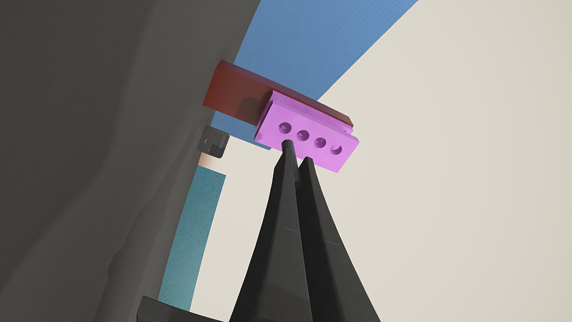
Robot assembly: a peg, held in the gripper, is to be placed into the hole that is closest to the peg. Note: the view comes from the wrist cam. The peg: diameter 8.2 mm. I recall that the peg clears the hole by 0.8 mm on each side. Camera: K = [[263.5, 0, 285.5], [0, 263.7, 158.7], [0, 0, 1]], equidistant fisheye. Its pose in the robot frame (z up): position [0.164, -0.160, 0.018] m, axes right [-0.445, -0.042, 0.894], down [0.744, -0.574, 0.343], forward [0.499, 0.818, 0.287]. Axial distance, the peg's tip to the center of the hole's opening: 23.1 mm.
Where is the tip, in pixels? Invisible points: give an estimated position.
(287, 143)

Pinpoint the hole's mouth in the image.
(285, 128)

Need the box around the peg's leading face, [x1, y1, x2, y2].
[282, 139, 292, 147]

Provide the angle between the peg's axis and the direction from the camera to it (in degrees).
36.1 degrees

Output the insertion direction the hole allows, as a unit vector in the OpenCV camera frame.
[-0.04, -0.57, 0.82]

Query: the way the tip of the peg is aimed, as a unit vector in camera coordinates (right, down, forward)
[-0.09, -0.63, 0.77]

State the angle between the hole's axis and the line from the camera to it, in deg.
28.4 degrees

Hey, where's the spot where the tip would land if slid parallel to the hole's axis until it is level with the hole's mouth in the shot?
(285, 127)

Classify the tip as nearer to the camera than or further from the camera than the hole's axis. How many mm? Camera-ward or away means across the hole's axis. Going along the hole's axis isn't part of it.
Nearer, 0.5 mm

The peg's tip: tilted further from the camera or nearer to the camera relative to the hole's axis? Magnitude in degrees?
Hard to tell from this view: probably between 24.0 degrees nearer and 20.0 degrees further. A closer look or another angle would help.

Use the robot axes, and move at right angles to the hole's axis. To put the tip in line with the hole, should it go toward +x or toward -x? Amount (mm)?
+x, 0.8 mm

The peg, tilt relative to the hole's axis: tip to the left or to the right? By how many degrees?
Hard to tell from this view: probably between 23.0 degrees left and 21.0 degrees right. I'd look again from closer, or from another side.

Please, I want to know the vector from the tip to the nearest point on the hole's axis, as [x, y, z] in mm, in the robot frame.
[0.8, 0.0, -0.4]

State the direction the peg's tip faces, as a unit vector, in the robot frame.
[-0.04, 1.00, -0.07]
